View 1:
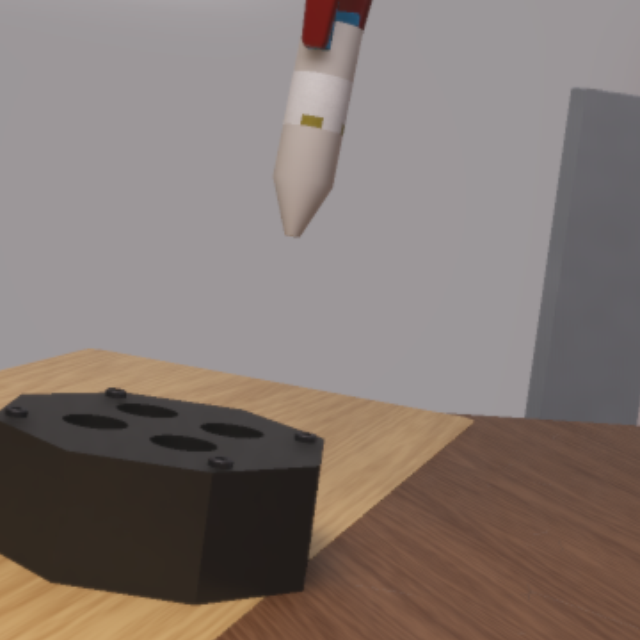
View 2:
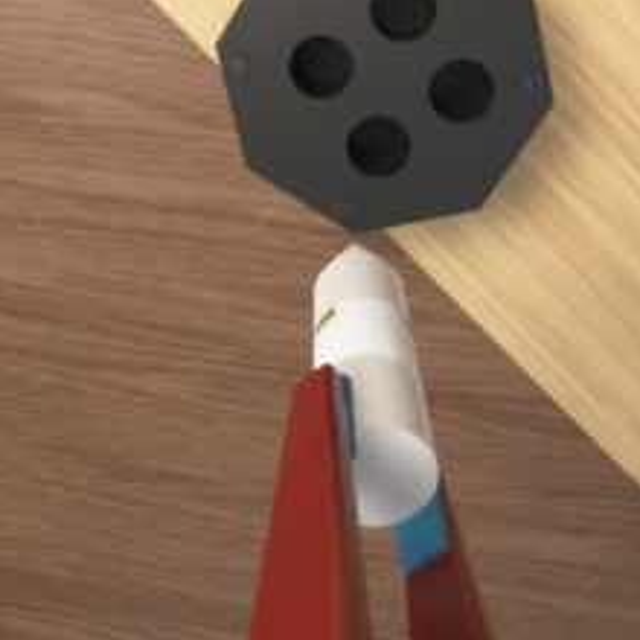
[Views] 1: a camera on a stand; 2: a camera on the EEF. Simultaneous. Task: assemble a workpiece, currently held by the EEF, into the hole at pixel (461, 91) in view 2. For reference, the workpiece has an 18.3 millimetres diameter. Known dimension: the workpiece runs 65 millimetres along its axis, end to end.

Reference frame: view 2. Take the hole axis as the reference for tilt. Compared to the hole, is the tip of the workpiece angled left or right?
Left.
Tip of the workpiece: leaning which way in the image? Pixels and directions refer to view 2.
Left
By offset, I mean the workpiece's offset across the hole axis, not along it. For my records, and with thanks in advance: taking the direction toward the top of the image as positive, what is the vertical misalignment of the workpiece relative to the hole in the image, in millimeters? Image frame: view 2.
-26.6 mm
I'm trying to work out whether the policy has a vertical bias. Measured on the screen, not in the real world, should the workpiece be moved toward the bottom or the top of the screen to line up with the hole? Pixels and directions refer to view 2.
Top
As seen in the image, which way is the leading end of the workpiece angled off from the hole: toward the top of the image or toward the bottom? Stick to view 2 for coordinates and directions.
top
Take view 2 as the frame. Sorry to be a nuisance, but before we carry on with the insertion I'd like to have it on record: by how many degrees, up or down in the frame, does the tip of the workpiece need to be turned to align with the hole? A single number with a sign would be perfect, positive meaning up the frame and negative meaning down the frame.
-7°
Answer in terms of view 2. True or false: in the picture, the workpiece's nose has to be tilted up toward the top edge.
False
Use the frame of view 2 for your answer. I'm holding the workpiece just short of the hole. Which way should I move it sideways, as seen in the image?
Right.
